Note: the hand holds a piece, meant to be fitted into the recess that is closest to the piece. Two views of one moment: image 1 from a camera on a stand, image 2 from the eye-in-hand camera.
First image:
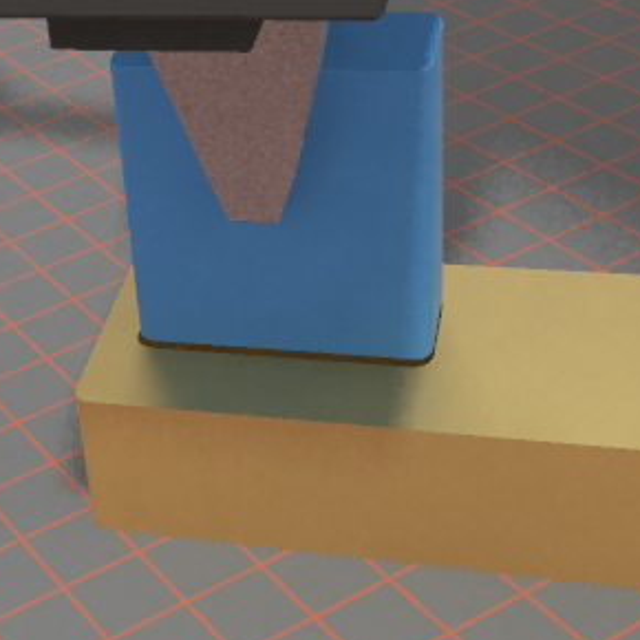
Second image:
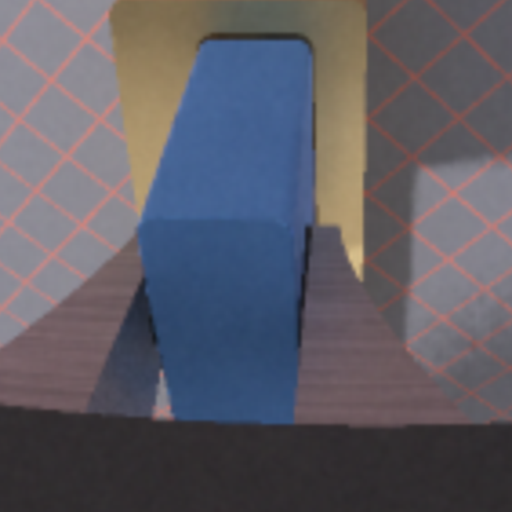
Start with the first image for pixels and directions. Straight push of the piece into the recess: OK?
Yes. It's lined up and straight, so push it straight in.
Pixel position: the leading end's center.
(290, 315)
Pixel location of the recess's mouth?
(289, 320)
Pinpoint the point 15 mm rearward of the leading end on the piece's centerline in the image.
(286, 240)
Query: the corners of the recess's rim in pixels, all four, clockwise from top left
(161, 277), (444, 294), (431, 368), (133, 346)
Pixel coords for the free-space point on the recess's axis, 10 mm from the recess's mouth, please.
(286, 270)
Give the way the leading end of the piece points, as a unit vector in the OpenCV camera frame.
[0.14, 0.84, 0.53]
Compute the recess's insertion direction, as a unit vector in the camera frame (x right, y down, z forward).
[0.14, 0.84, 0.53]
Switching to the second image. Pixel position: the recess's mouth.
(260, 150)
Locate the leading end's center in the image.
(260, 155)
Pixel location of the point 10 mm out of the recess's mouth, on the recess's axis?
(255, 181)
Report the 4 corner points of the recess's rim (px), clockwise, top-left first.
(195, 33), (313, 33), (317, 251), (216, 249)
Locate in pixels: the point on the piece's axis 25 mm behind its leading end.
(246, 238)
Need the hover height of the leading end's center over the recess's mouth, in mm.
1.0
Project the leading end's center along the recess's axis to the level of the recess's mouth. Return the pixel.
(260, 152)
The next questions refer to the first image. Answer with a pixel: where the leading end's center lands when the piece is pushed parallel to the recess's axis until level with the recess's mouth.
(290, 320)
